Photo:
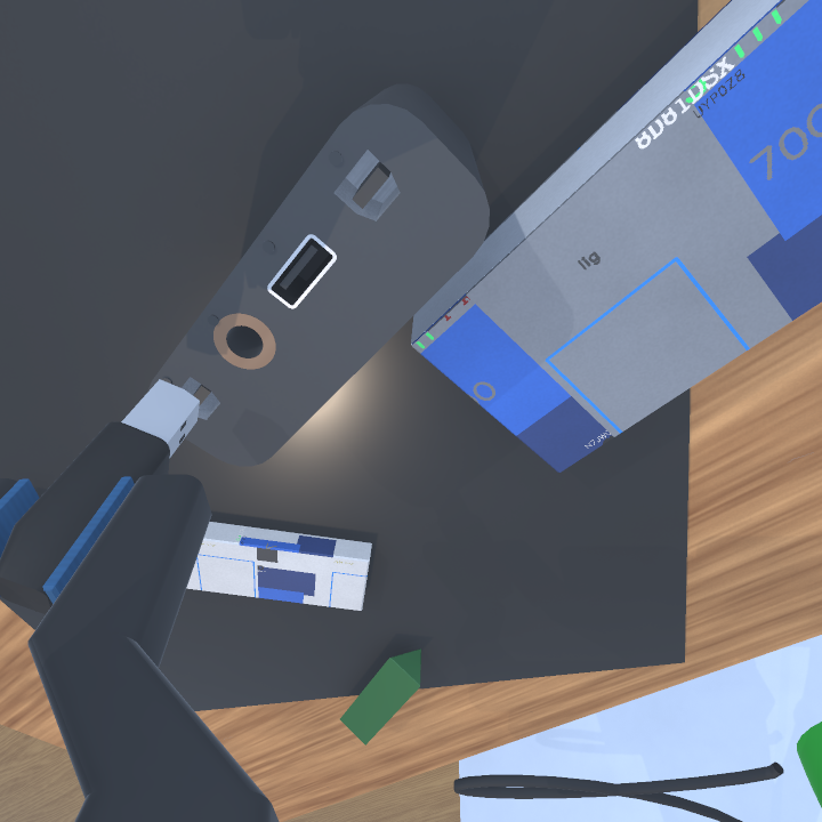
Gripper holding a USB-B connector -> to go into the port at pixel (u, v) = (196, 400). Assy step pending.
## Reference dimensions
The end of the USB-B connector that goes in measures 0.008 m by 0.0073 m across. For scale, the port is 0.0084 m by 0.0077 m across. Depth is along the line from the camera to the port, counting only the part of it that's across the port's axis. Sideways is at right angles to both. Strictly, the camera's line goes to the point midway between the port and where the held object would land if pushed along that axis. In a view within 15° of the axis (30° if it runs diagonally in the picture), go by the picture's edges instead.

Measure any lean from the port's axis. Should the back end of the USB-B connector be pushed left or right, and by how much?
Right, 2°

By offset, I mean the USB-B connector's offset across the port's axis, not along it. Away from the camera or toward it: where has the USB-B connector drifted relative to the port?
Toward it

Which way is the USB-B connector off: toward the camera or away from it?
Toward the camera, 7.5 mm.

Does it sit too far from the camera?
No.

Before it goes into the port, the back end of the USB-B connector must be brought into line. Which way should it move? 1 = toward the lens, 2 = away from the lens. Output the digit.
1

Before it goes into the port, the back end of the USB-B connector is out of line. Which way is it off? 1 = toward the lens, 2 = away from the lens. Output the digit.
2

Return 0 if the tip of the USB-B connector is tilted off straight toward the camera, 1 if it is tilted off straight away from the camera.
0

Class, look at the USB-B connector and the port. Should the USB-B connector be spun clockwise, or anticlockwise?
clockwise
